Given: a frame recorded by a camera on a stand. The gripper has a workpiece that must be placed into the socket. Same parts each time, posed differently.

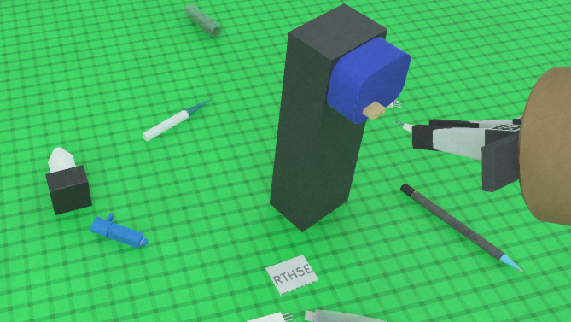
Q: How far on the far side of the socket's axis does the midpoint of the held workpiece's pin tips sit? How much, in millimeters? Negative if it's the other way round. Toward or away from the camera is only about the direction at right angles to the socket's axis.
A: +5.8
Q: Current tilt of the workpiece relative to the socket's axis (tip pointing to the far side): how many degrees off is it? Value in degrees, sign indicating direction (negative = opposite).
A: +15
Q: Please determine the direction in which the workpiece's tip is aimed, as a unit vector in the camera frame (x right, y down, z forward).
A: [-0.54, -0.33, 0.77]

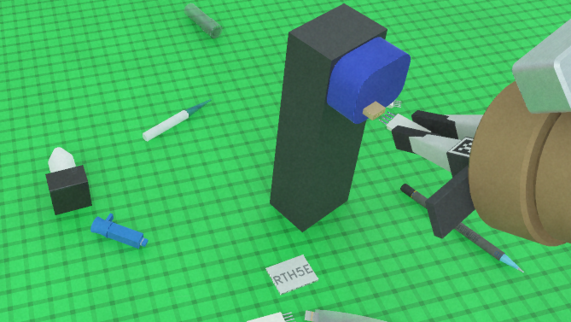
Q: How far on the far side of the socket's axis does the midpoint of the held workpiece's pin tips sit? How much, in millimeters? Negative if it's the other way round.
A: +1.3
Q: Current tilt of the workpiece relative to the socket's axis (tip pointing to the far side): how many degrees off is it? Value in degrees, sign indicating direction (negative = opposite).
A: +10
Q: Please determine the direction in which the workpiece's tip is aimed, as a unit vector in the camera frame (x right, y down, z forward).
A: [-0.55, -0.43, 0.71]
